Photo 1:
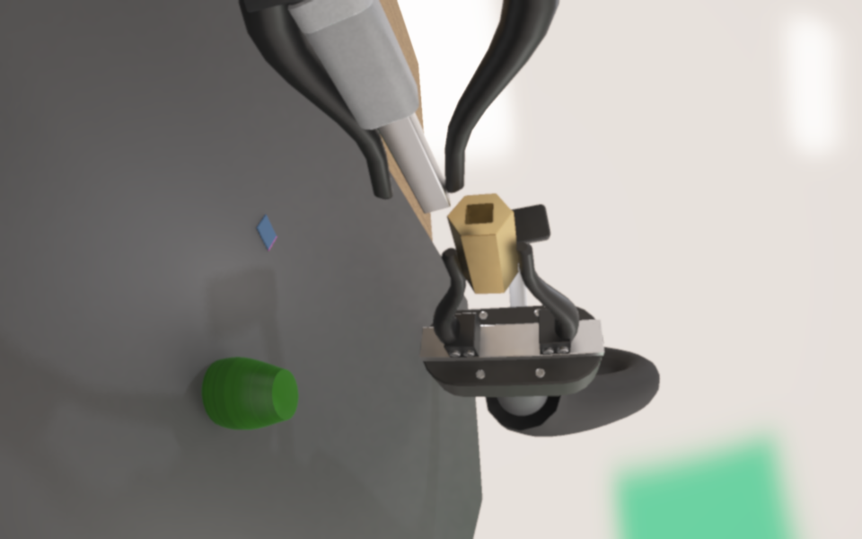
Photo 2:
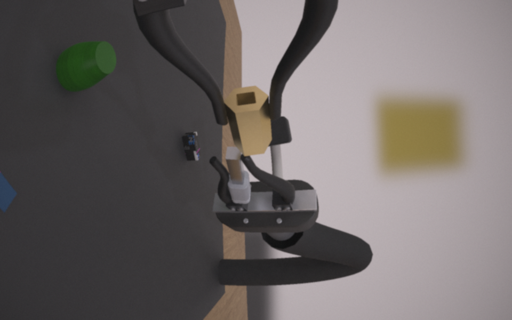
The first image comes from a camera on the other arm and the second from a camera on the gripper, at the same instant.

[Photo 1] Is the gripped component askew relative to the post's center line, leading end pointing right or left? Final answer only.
Right

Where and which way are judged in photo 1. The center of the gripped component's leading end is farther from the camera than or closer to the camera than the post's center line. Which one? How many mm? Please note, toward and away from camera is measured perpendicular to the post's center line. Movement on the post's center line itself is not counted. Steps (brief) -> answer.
Photo 1: leading end at (479, 213), post at (436, 199)
Photo 2: leading end at (253, 142), post at (233, 153)
Let g be the gap along the axis, d the offset away from photo 1's camera, and s the offset to the right in photo 1
s ≈ 11.9 mm
In photo 1 it looks 10.7 mm out along the axis: 0.67 g - 0.74 d + 0.05 s = 10.7
In photo 2 it looks 13.1 mm across the axis (right is positive): -0.44 d + 0.9 s = 13.1
Solving: g = 9.1 mm, d = -5.4 mm
Final answer: 5.4 mm closer

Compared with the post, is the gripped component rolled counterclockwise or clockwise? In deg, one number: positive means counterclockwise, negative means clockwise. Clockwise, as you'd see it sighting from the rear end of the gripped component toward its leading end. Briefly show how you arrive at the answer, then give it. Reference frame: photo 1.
Across its leading end, its midline runs from (448, 215) to (511, 211)
Matched to the post, that would run from (448, 219) to (510, 207)
So it's rolled about 10° counterclockwise
Final answer: 10

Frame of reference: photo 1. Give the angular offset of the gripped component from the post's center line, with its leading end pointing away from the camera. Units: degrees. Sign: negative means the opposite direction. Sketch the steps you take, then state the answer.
Leading end at (479, 213)
30 mm back along its center line: (489, 265)
If it were straight, that would be at (494, 256)
The difference has a component of 7.0 px closer to the camera
At about 2.11 px/mm, that's 7.0 / 2.11 = 3.3 mm
Its rear end leans asin(3.3 / 30) = 6° that way, so its leading end points farther from the camera
Final answer: 6
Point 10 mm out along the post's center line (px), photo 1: (444, 216)
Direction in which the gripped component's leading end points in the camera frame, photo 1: [-0.22, -0.59, -0.77]
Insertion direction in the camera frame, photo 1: [-0.30, -0.47, -0.83]
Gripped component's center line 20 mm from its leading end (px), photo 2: (249, 119)
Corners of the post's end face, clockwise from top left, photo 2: (227, 146), (241, 147), (239, 159), (225, 159)
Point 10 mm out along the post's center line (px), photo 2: (231, 144)
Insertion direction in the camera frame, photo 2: [0.01, 0.47, 0.88]
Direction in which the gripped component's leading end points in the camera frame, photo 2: [0.09, 0.59, 0.80]
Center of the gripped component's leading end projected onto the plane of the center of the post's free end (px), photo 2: (253, 149)
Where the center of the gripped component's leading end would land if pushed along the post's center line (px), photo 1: (473, 197)
